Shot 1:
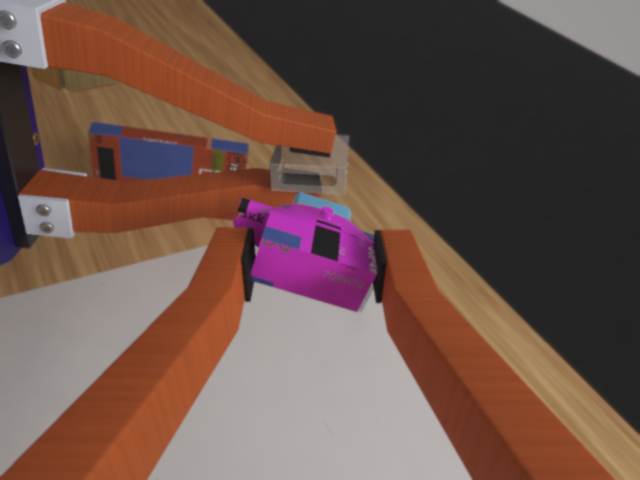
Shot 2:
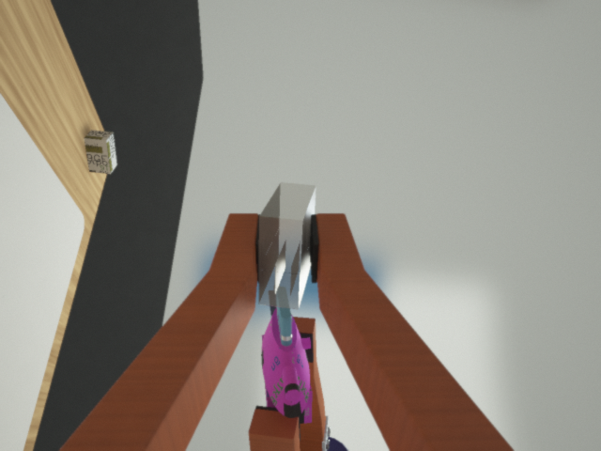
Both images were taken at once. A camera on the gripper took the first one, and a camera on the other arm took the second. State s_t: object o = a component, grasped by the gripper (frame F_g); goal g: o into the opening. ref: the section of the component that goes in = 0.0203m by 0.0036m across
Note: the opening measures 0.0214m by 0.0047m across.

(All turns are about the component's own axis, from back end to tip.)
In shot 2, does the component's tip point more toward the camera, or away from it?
Toward
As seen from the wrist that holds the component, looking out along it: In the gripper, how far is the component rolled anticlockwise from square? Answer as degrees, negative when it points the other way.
-17
